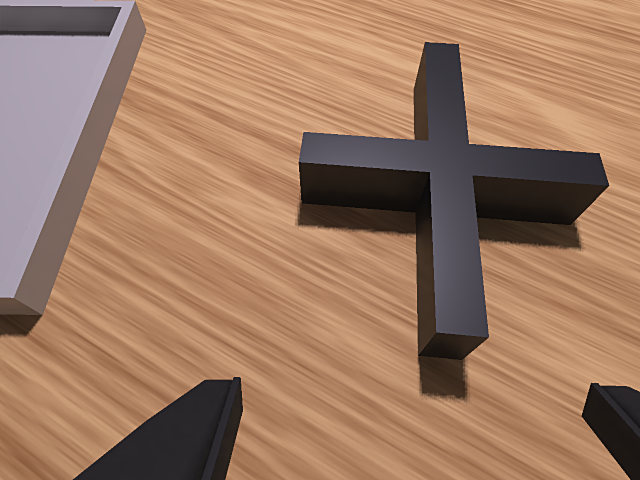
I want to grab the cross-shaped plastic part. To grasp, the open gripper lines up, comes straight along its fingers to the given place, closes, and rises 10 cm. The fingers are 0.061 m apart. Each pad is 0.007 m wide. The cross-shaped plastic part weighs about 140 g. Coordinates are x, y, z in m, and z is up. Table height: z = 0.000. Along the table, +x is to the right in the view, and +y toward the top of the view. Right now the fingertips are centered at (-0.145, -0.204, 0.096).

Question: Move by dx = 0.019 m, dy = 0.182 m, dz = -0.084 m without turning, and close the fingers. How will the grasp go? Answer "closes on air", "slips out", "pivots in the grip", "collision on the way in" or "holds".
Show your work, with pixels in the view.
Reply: Open fingertips: (329, 84) and (437, 85)
Their height above the table: 0.012 m
Way in: a finger hits the cross-shaped plastic part at (456, 92).
Answer: collision on the way in

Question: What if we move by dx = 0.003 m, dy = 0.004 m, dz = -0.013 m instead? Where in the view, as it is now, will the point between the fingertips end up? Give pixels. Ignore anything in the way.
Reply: (414, 386)

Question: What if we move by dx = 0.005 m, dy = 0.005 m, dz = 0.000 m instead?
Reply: (436, 369)

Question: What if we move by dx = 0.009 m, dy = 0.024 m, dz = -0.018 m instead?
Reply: (425, 303)

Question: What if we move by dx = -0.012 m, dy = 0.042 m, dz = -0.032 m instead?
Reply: (335, 264)
